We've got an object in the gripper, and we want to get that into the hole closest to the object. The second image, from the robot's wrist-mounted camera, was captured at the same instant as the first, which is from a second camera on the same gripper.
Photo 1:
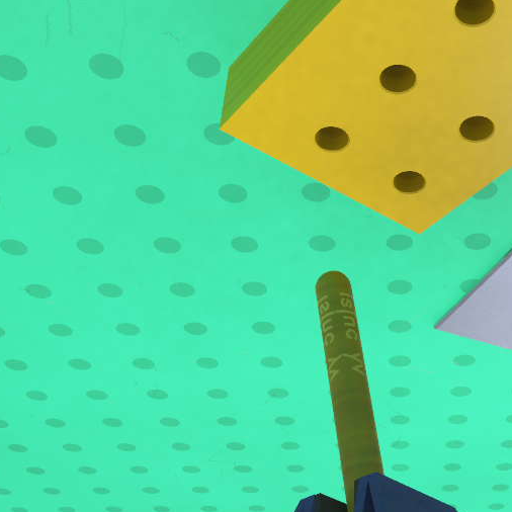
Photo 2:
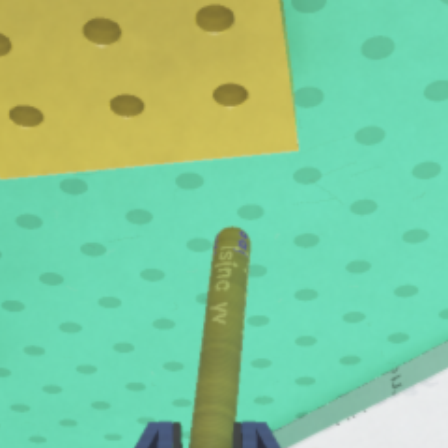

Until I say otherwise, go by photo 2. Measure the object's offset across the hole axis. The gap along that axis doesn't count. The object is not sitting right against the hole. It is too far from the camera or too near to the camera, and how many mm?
Too near to the camera, by 1.3 mm.

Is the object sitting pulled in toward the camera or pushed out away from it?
Pulled in toward the camera, 1.3 mm.

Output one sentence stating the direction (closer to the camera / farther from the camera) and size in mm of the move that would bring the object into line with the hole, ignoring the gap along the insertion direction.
Move it 1.3 mm farther from the camera.

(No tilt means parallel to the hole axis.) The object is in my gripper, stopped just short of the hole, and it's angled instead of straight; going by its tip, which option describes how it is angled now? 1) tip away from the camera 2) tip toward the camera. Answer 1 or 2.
1

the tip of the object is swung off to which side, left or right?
right

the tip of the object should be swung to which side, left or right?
left
